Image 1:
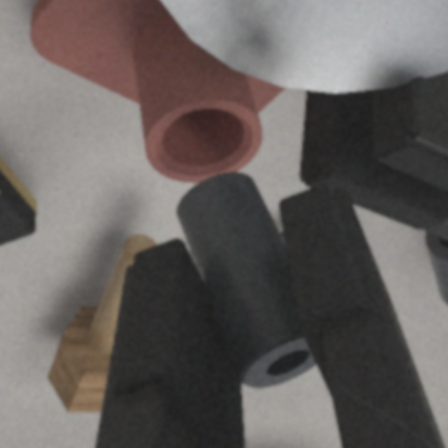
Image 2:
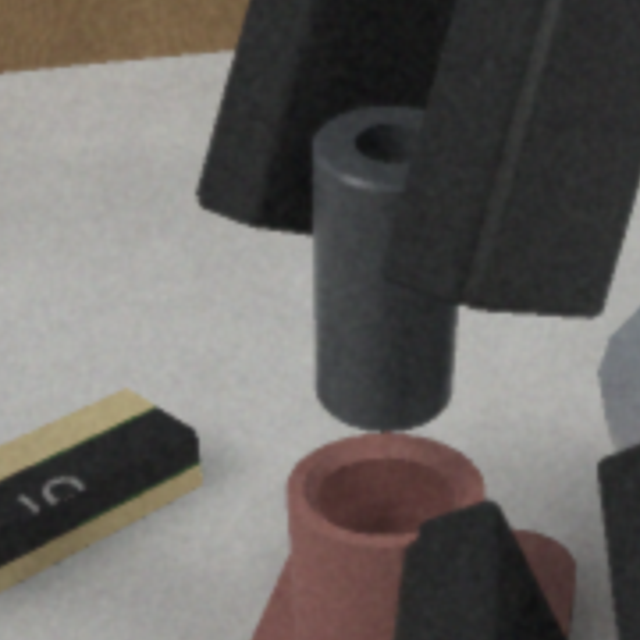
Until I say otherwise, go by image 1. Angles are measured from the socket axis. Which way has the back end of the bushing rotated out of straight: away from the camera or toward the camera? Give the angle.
Away from the camera, 6°
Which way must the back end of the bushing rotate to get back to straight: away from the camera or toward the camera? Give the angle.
Toward the camera, 6°
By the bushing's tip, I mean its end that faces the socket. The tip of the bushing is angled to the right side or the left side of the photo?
It is angled to the left side.
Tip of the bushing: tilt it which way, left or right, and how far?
10° to the right
